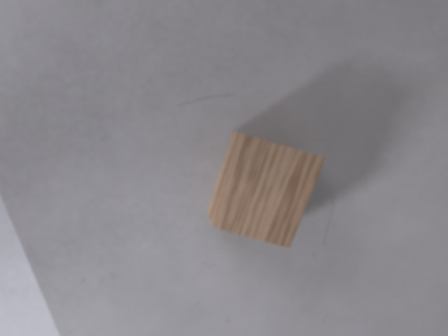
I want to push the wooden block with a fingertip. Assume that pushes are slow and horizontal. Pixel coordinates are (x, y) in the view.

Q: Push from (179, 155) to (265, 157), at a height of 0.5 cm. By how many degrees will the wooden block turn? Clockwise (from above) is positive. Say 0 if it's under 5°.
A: 32

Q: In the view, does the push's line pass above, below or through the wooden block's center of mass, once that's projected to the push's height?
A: Above it

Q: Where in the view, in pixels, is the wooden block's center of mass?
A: (260, 187)
